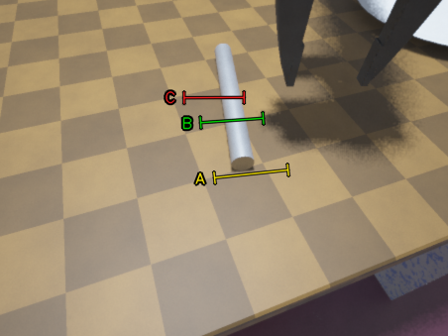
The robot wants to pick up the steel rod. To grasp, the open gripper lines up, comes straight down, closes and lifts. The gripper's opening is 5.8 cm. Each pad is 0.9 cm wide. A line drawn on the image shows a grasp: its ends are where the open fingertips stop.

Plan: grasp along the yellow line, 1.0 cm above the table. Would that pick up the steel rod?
No
